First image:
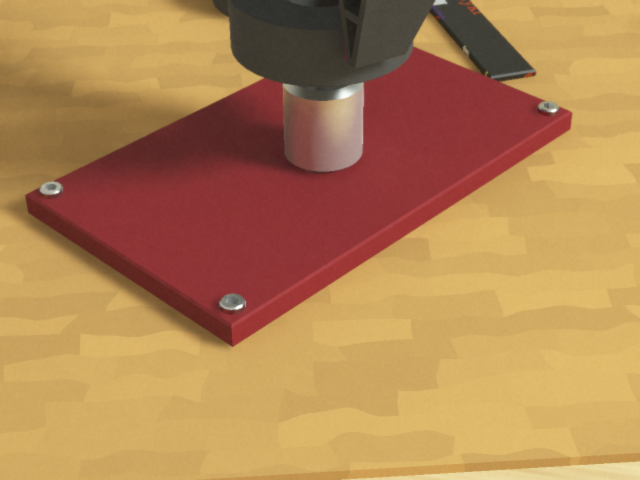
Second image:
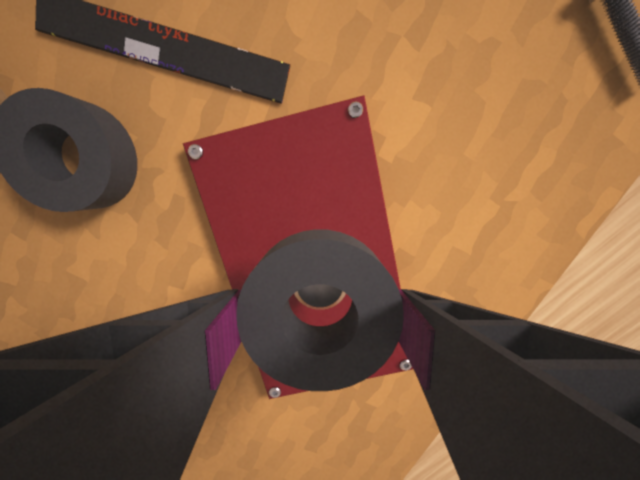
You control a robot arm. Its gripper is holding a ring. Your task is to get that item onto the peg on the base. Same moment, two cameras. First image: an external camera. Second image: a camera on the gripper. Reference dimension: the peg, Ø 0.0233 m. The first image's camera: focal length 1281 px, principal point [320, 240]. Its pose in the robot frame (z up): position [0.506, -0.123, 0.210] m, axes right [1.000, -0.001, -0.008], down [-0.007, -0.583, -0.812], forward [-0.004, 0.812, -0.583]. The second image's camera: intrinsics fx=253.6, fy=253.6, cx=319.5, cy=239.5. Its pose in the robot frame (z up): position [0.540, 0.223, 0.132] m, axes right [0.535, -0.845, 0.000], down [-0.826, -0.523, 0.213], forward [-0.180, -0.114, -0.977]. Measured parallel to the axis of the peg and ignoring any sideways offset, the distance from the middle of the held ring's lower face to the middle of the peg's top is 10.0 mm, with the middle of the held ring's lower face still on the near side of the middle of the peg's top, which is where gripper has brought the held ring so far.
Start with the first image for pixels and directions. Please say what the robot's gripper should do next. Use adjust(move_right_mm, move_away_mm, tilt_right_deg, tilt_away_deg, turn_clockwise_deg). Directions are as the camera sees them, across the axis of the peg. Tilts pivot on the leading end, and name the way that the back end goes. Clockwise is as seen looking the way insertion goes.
adjust(0.2, 0.2, 0, 0, 0)
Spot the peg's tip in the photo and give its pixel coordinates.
[322, 74]
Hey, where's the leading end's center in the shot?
[322, 43]
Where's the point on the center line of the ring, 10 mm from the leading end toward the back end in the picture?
[321, 10]
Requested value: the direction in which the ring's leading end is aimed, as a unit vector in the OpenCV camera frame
[0.01, 0.81, 0.58]
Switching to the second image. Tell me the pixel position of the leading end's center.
[320, 297]
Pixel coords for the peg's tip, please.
[320, 286]
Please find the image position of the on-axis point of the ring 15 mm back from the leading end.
[319, 317]
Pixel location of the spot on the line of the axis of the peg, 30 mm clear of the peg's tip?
[320, 325]
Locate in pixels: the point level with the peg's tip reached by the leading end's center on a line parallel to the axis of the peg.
[320, 286]
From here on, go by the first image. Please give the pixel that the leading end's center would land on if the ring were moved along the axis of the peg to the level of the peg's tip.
[322, 74]
